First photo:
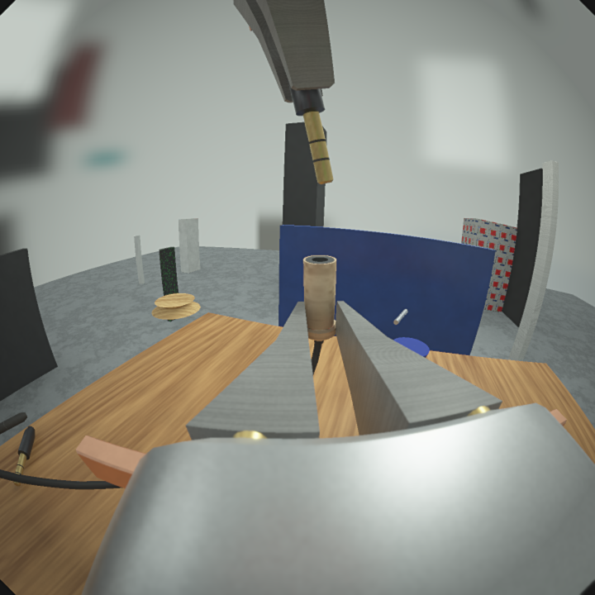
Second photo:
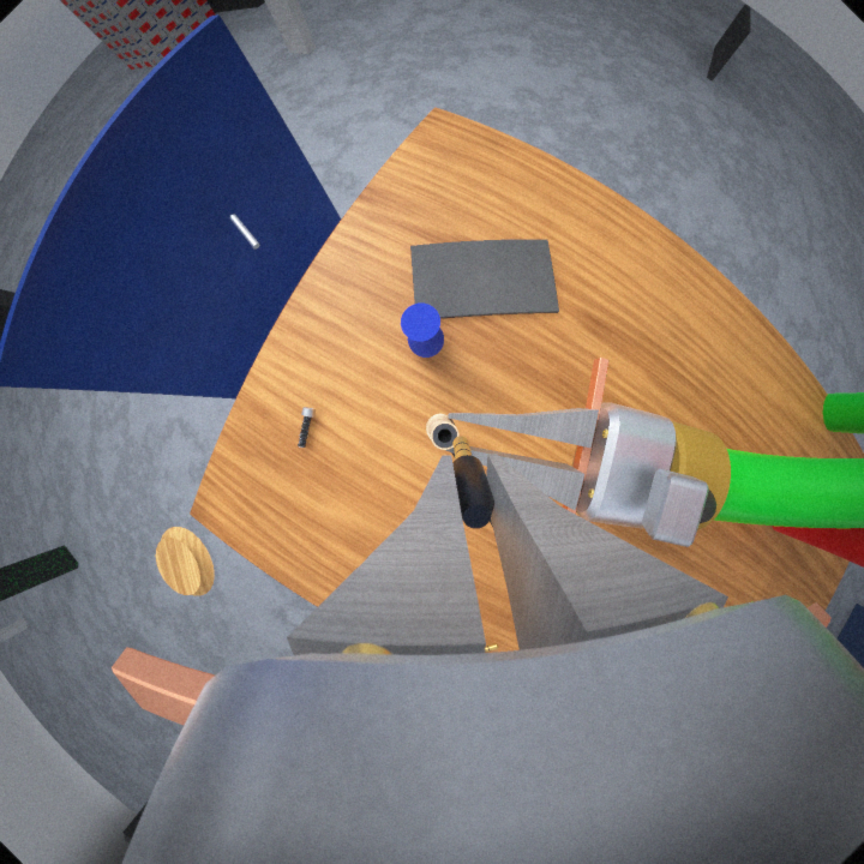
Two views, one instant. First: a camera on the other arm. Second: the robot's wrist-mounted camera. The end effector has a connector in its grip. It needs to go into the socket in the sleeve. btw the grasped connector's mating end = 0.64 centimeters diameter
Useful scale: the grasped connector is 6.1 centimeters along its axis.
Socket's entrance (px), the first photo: (319, 259)
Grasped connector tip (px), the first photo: (326, 183)
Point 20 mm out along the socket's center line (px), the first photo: (319, 213)
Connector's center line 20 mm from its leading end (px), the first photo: (315, 134)
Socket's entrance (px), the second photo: (444, 435)
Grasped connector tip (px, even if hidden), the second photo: (460, 442)
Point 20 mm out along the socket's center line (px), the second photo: (448, 441)
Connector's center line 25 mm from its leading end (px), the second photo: (465, 465)
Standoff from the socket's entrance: 32.3 mm
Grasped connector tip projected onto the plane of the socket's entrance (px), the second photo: (452, 432)
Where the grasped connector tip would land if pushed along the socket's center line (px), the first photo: (326, 261)
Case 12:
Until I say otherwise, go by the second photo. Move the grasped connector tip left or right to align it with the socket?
Left
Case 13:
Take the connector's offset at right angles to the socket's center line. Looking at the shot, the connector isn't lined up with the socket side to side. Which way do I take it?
Left
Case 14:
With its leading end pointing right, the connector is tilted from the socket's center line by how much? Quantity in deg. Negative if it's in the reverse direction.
+2.4
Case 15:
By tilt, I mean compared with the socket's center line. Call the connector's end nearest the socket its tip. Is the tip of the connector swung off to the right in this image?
Yes.
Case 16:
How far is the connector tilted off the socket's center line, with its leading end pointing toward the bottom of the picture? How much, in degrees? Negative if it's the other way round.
-9.9
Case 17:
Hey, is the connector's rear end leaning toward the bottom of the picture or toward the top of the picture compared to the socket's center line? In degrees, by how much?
9.9° down
